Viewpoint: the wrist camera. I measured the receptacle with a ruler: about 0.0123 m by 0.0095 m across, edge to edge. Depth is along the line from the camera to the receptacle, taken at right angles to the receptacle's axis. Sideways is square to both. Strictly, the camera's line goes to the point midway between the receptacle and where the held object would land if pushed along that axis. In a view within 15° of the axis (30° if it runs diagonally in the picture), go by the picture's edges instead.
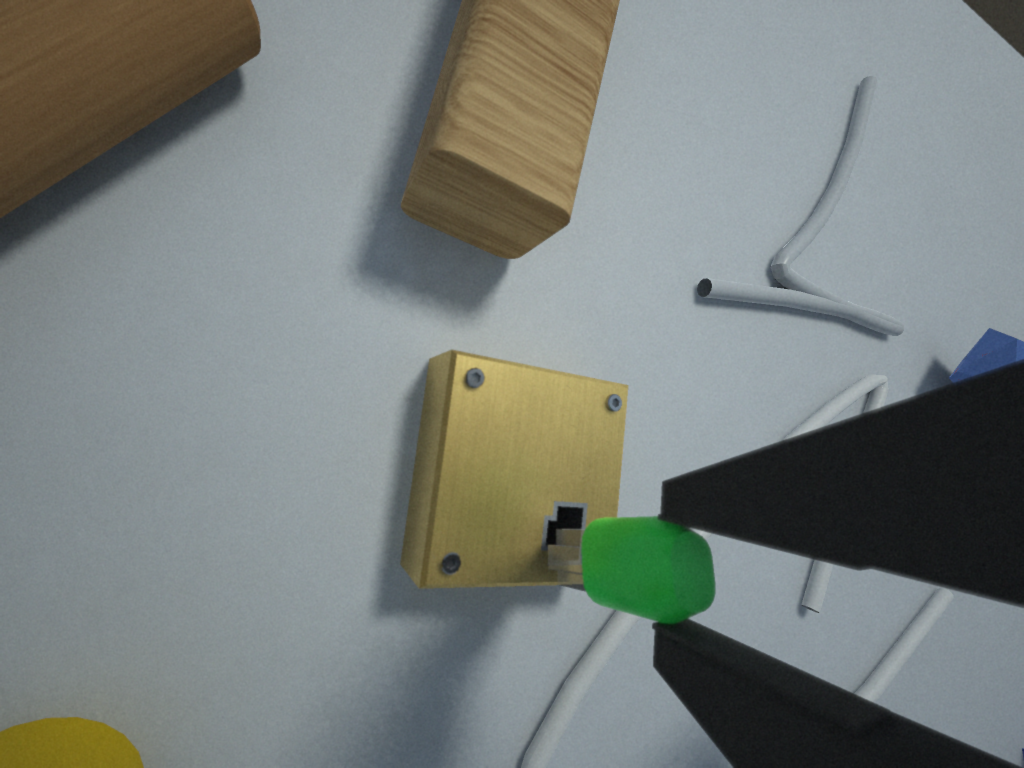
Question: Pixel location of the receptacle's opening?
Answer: (568, 533)
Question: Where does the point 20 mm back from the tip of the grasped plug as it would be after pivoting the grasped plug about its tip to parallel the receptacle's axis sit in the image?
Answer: (627, 584)
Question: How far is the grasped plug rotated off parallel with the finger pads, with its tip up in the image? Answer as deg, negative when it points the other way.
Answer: -12
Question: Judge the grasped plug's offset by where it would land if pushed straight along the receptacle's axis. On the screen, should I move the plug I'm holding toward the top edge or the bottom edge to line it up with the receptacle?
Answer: top
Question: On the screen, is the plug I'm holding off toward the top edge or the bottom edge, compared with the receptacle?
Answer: bottom
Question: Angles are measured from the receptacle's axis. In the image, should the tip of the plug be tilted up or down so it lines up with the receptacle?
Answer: up
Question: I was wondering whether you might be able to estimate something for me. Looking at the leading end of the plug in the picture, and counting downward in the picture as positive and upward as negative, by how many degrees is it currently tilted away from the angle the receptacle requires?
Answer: +9°
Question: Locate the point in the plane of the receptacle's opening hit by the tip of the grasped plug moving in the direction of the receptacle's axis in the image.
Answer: (562, 553)
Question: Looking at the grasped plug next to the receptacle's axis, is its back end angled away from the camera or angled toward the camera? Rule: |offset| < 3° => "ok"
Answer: Toward
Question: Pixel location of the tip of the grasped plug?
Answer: (569, 556)
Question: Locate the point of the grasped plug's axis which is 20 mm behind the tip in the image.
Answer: (620, 562)
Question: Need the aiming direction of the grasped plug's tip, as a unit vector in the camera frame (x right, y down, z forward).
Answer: [-0.37, 0.27, 0.89]
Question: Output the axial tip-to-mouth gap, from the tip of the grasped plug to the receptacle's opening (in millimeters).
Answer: 3 mm
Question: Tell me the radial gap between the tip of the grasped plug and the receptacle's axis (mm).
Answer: 5 mm
